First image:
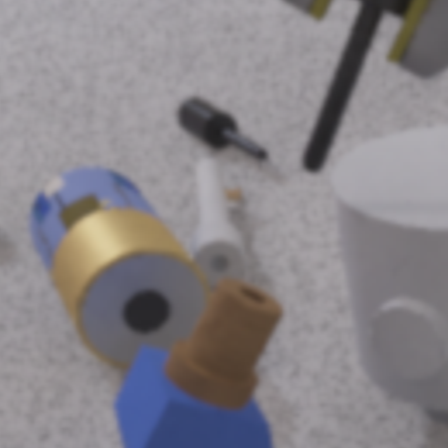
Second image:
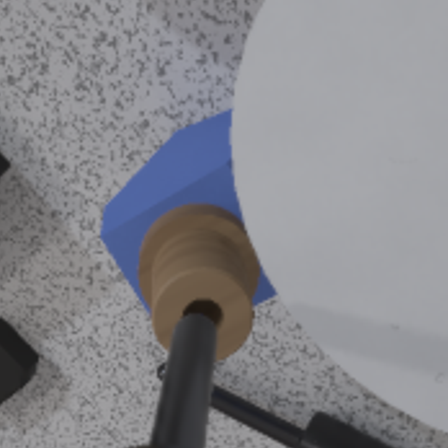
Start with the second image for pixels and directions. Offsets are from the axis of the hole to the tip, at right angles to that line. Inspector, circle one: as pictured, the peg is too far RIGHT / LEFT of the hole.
Left

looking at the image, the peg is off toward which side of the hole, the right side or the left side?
the left side

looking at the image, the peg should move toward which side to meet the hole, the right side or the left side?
the right side

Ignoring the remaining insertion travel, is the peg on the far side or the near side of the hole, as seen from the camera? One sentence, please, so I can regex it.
It is on the near side.

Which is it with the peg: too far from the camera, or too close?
Too close to the camera, 9.9 mm.

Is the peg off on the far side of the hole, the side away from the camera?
No

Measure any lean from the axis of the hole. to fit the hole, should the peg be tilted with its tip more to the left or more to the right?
left

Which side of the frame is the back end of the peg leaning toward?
Left

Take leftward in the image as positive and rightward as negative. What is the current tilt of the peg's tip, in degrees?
-6.0°
